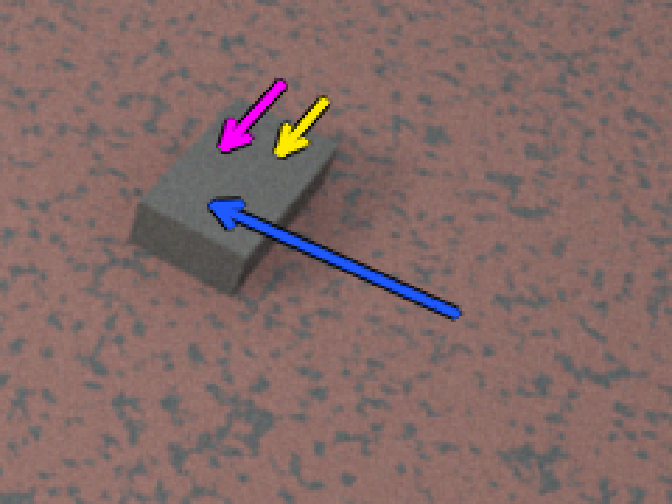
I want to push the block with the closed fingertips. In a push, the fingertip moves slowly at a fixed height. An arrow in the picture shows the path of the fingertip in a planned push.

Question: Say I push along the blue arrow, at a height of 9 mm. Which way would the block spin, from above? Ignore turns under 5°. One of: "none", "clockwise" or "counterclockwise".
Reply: clockwise
